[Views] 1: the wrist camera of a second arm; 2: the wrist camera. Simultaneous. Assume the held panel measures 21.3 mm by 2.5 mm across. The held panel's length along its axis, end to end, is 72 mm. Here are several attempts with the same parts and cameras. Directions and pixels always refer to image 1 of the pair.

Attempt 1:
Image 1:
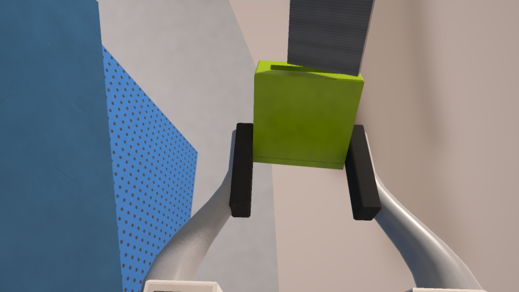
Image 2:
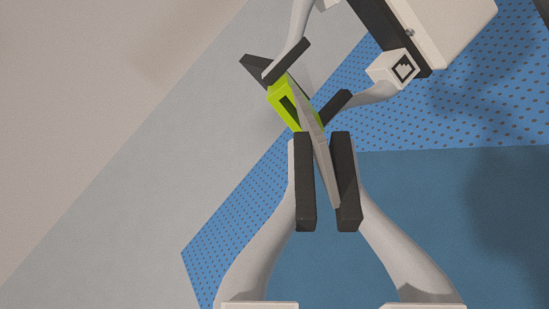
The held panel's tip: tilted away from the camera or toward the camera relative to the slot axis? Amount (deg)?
Away, 3°
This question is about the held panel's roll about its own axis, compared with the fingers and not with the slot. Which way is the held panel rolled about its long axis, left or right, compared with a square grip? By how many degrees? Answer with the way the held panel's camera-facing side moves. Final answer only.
Right, 14°
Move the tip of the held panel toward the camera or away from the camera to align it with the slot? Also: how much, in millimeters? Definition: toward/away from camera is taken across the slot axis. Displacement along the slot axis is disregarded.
Away, 3.5 mm
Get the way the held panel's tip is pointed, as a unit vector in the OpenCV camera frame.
[0.01, 0.79, 0.61]
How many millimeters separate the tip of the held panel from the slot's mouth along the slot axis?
1.8 mm

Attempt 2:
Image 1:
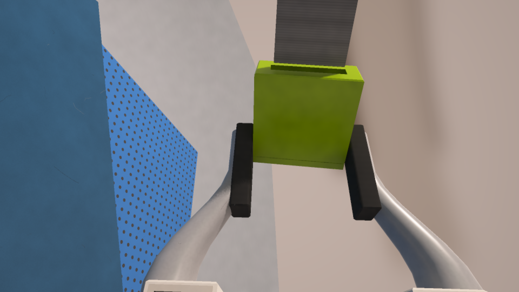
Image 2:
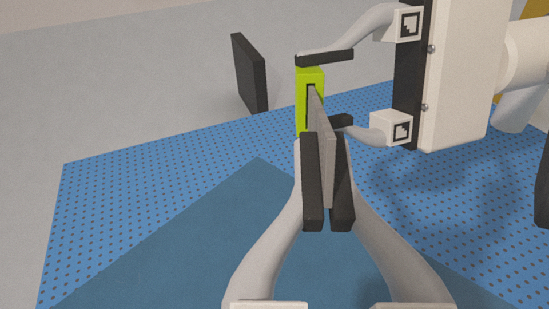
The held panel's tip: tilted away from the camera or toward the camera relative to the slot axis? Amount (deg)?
0°
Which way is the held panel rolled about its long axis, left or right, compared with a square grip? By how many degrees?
0°
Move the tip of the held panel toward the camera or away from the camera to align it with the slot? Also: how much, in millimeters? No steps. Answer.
0.0 mm
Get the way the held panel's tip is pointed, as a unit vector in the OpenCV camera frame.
[-0.03, 0.82, 0.57]
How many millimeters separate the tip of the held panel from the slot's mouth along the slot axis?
1.7 mm

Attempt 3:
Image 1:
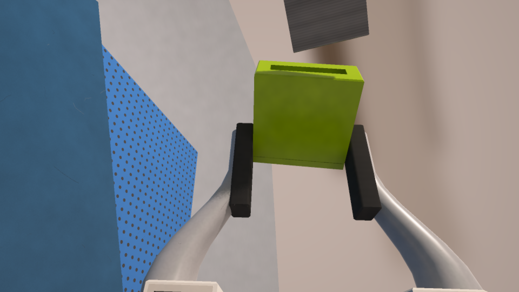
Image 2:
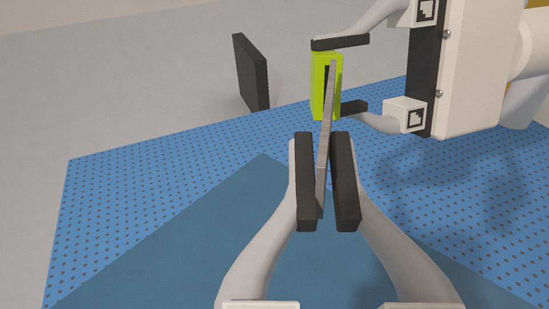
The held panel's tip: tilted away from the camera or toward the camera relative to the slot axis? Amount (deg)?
Toward, 8°
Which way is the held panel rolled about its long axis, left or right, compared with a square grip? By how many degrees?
Right, 2°
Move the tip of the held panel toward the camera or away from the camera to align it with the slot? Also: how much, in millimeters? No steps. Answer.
Away, 0.1 mm
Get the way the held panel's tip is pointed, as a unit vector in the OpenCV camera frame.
[0.24, 0.89, 0.38]
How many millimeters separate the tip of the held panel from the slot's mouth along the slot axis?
8.1 mm
